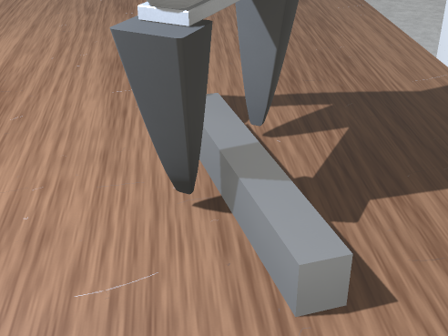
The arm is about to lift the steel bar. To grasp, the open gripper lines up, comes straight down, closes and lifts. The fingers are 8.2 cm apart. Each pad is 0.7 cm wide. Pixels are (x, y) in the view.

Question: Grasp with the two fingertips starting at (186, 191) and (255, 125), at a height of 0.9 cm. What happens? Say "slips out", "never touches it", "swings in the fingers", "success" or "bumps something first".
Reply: swings in the fingers
